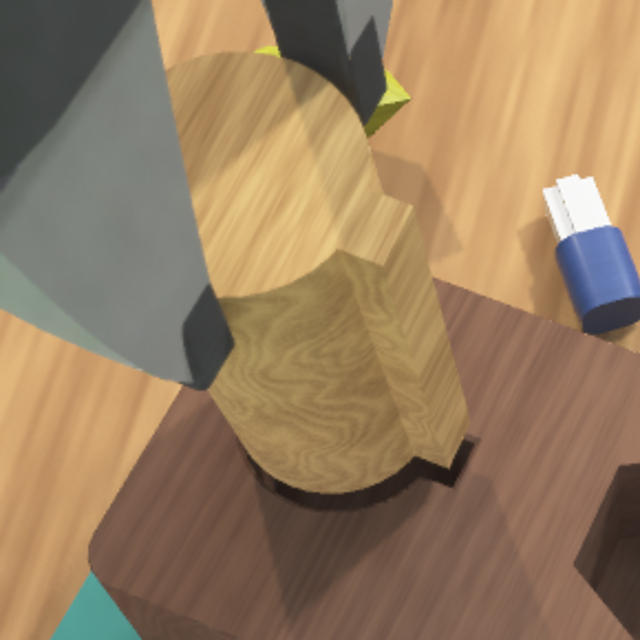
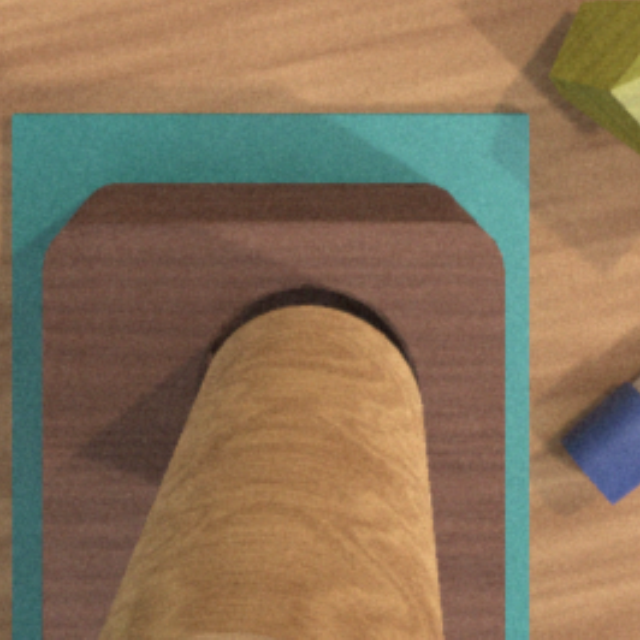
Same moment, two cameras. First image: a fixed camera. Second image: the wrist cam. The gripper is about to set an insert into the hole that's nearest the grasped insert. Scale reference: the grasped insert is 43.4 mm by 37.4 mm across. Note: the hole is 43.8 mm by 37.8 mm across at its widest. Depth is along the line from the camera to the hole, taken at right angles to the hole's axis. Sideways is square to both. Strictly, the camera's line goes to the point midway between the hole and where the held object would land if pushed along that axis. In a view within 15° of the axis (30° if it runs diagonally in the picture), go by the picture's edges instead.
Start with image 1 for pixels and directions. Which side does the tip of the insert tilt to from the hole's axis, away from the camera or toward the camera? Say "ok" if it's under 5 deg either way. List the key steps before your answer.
If it were straight, the insert would be seen about 30° from end-on
It's seen about 23° from end-on
Its back end leans 30 - 23 = 7° toward the camera, so its tip points away from the camera
Final answer: away
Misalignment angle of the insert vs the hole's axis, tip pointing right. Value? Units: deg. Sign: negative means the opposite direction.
3
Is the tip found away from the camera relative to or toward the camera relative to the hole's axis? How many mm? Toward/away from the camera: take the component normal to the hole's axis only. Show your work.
Image 1: tip at [335, 396], hole at [342, 417]
Image 2: tip at [310, 415], hole at [307, 396]
Let g be the gap along the axis, d the offset away from image 1's camera, and s the offset to the right in image 1
s ≈ 0.0 mm
In image 1 it looks 4.0 mm out along the axis: 0.49 g + 0.87 d = 4.0
In image 2 it looks 3.0 mm out along the axis: 0.37 g - 0.53 d + 0.76 s = 3.0
Solving: g = 8.1 mm, d = 0.0 mm
Final answer: 0.0 mm
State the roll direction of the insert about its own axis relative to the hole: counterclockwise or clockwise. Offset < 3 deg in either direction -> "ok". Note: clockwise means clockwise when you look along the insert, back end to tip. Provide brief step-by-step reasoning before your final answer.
Across its tip, its midline runs from [291, 484] to [379, 310]
Matched to the hole, that would run from [291, 484] to [379, 310]
So it's rolled about 0°
Final answer: ok
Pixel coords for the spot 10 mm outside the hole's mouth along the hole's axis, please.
[334, 391]
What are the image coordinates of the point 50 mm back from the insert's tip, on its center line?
[281, 277]
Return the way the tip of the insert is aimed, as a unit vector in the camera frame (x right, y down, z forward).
[-0.04, 0.29, 0.96]
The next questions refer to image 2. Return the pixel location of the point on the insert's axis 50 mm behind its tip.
[282, 602]
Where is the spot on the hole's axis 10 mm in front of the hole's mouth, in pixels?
[310, 420]
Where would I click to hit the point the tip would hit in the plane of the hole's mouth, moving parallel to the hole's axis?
[307, 396]
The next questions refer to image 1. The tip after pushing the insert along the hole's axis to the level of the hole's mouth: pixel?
[342, 417]
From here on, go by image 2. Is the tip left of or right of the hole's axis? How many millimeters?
0.0 mm
